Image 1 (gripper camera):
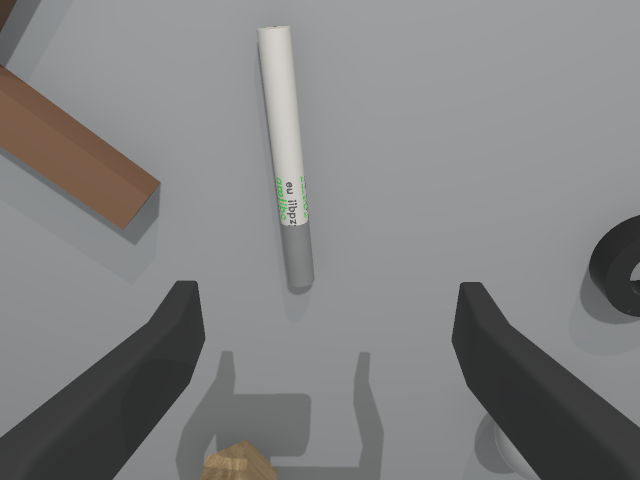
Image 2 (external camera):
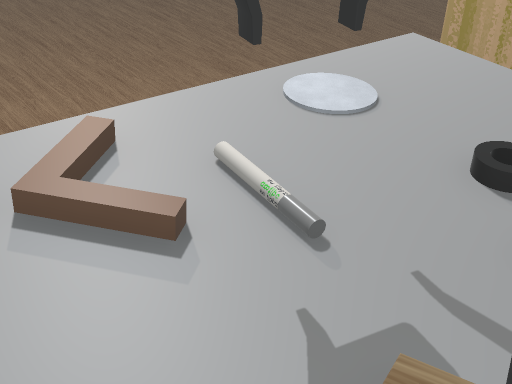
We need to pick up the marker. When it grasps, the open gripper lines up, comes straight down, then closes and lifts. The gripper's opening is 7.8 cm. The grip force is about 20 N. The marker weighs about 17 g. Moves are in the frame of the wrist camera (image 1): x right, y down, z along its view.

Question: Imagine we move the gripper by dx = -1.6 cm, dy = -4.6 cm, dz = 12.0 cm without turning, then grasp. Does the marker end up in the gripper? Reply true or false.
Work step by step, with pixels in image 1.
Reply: Open fingertips: (225, 197) and (366, 198)
Their height above the table: 0.7 cm
Way in: clear.
The fingers overlap it by 0.9 cm from their tips.
Width at the pads: 1.6 cm
Once gripped, the pads press on it head-on.
Weight: about 17 g
Center of mass: (289, 170), 1.7 cm horizontally from the middle of where it's gripped
The pads can hold that.
Answer: true
